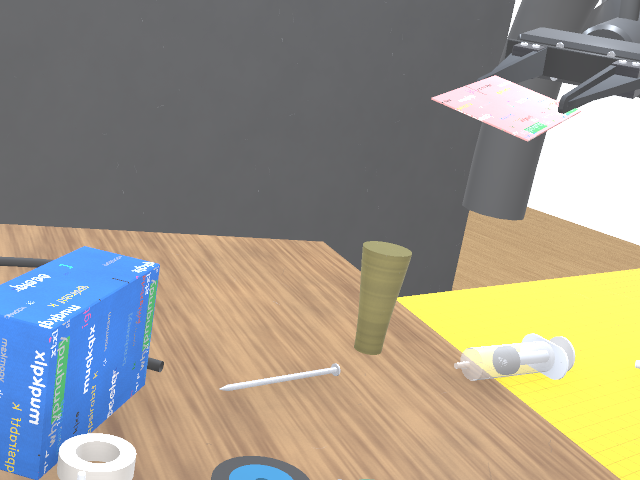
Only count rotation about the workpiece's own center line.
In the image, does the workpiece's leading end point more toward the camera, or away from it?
toward
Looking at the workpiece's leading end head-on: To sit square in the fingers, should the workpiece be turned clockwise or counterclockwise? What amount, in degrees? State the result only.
10.7° counterclockwise
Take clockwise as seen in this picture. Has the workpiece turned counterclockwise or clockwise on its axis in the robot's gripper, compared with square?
clockwise
